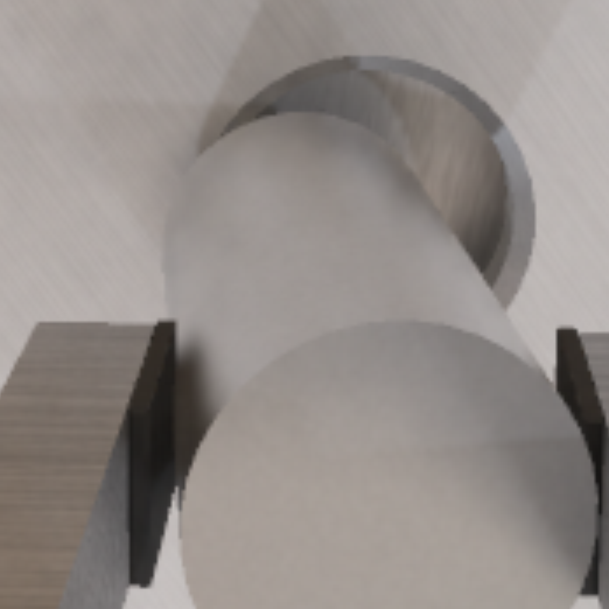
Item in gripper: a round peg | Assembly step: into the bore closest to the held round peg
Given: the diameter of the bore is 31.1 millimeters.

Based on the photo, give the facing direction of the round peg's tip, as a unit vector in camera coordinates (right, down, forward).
[-0.11, -0.12, 0.99]
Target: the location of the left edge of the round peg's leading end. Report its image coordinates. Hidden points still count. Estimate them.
(163, 259)
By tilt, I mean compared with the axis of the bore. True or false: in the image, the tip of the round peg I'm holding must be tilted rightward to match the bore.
True
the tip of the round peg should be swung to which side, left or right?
right
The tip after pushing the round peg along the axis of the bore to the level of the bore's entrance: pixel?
(299, 236)
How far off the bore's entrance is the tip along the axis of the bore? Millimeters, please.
3 mm
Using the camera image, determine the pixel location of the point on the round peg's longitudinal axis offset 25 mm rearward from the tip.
(326, 328)
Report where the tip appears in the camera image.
(299, 245)
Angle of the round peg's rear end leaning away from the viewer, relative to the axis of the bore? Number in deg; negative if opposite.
-1
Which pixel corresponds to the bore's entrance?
(365, 222)
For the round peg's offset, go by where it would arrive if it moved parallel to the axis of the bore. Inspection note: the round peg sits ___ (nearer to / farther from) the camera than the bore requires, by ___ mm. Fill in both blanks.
Farther from, 1 mm
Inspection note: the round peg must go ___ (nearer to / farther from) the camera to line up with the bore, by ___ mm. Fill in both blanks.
Nearer to, 1 mm
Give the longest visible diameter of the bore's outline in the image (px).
301
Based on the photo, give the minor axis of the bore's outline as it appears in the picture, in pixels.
289
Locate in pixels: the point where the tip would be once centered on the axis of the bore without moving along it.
(366, 231)
